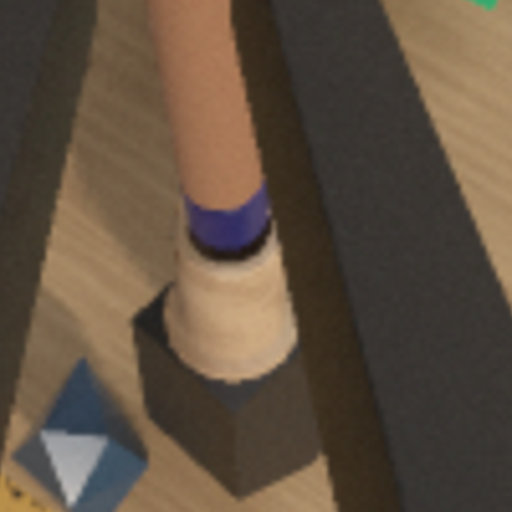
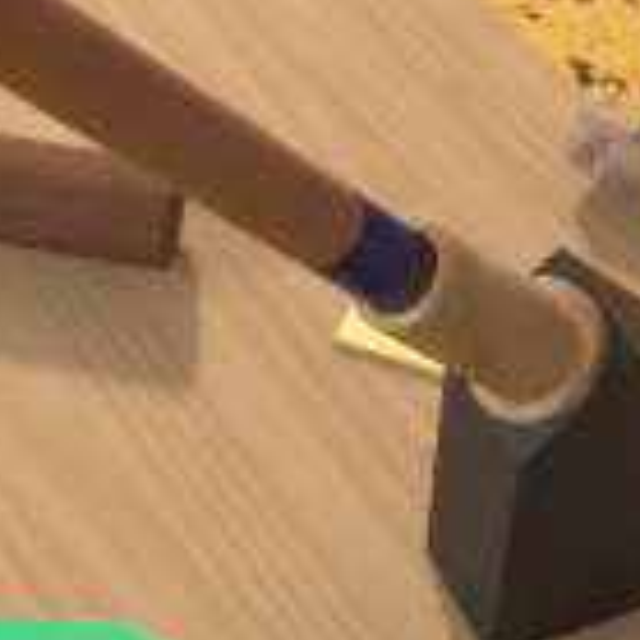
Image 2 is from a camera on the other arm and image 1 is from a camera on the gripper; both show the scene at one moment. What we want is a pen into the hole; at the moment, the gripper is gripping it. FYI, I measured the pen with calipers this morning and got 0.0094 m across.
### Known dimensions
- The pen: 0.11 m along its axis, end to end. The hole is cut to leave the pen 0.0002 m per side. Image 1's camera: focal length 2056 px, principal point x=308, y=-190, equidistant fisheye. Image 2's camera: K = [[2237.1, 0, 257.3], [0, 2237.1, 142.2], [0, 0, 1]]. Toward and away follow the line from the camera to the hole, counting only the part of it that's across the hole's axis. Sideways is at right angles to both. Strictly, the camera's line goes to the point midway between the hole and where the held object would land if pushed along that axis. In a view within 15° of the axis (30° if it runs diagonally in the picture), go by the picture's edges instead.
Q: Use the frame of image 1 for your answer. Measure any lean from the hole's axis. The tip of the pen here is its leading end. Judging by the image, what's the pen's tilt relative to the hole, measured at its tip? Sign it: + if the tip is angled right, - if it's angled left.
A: 3°
